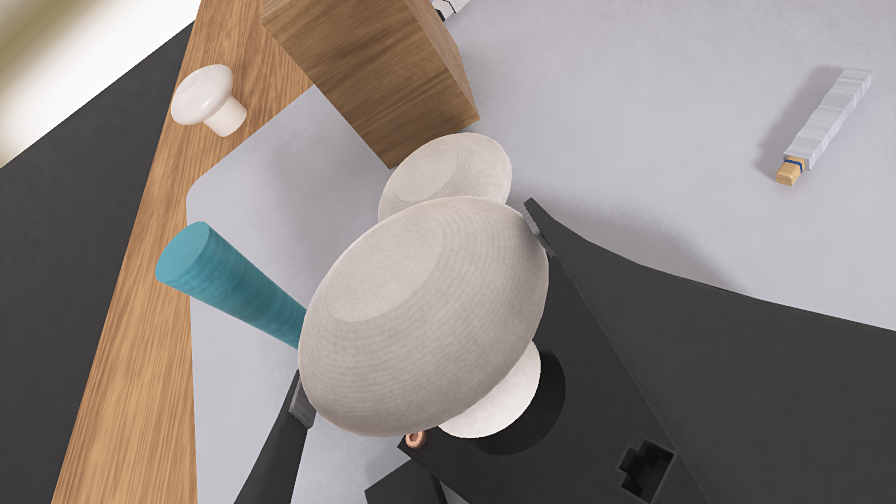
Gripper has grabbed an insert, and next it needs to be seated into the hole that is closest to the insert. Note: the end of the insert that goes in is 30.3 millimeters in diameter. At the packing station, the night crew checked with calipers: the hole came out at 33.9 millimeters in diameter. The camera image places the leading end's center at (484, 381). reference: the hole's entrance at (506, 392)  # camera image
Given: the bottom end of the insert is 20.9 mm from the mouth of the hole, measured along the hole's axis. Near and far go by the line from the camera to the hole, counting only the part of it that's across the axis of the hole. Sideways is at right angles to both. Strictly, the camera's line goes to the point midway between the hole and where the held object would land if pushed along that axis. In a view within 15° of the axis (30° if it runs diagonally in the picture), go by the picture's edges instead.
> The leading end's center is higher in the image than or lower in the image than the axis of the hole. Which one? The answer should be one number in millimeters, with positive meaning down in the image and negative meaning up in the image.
1.5
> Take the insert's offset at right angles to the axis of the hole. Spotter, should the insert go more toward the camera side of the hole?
No
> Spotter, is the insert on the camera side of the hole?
Yes
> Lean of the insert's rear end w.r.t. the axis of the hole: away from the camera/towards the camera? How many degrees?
away, 7°
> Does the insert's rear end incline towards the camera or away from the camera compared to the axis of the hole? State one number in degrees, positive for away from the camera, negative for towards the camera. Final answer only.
7
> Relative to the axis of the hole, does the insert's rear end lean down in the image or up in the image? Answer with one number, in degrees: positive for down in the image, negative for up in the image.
-6
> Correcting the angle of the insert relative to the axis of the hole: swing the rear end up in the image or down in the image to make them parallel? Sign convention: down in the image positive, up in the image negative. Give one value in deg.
6
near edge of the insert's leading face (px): (522, 413)
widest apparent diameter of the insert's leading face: 120 px
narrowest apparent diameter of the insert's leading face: 90 px
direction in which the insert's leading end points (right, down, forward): [0.49, 0.65, 0.58]
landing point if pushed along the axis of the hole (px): (519, 410)
